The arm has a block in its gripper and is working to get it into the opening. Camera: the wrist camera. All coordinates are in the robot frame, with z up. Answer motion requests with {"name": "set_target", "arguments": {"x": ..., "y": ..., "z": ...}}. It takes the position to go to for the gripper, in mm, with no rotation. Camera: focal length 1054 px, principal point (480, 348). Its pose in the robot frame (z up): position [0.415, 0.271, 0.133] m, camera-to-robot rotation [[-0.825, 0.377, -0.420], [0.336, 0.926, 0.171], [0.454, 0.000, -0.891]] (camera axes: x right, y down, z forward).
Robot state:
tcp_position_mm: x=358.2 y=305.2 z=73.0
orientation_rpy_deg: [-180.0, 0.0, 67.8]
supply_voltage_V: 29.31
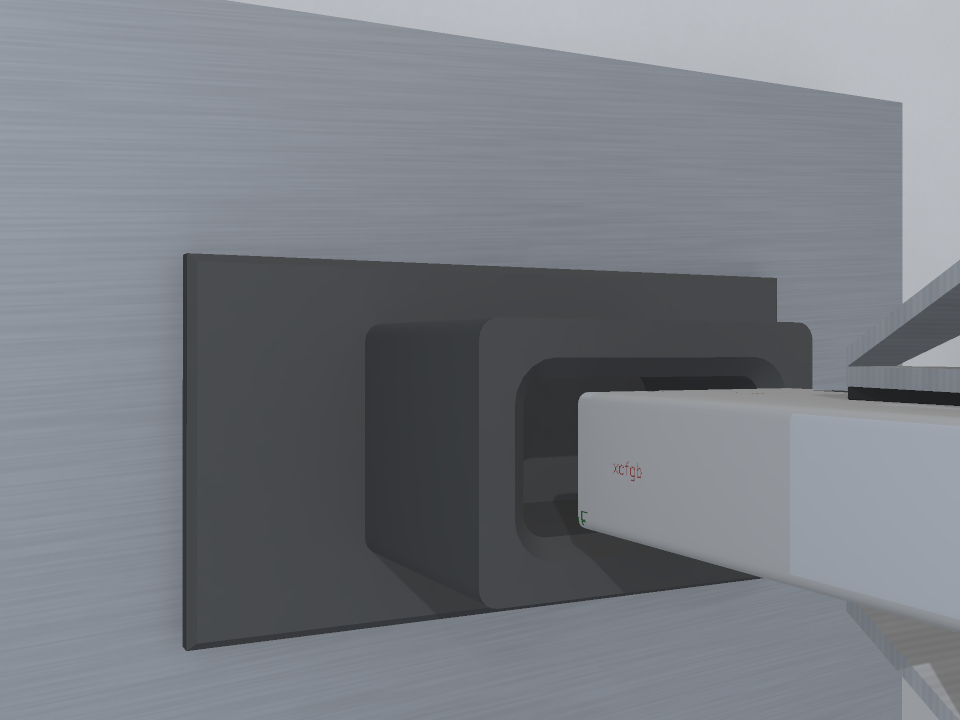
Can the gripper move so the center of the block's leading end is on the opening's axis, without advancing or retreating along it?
{"name": "set_target", "arguments": {"x": 358.6, "y": 305.5, "z": 73.0}}
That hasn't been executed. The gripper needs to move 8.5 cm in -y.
{"name": "set_target", "arguments": {"x": 358.2, "y": 220.2, "z": 73.0}}
